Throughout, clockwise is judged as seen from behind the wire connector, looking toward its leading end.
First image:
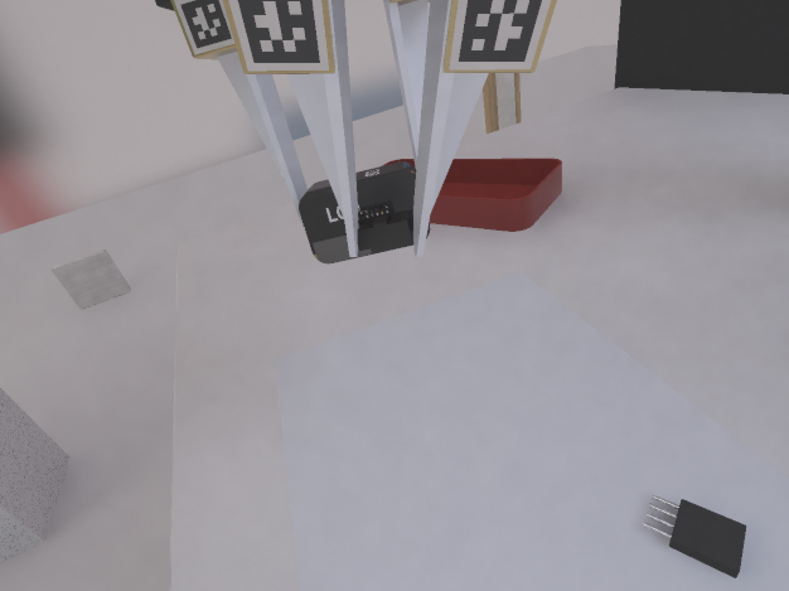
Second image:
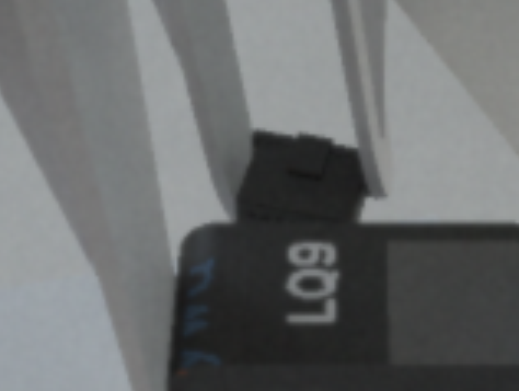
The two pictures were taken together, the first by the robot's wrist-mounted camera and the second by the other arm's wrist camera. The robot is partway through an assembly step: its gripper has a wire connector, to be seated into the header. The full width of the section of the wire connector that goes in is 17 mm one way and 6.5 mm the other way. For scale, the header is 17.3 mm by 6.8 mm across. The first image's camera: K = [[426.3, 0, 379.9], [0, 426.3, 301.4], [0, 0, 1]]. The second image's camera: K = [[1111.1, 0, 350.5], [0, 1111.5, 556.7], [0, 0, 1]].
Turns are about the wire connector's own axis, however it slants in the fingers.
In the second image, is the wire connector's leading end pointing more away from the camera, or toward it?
Toward

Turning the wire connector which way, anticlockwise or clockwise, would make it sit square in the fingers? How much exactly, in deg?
16 degrees clockwise

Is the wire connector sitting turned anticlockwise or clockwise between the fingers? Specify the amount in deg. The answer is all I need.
16 degrees anticlockwise
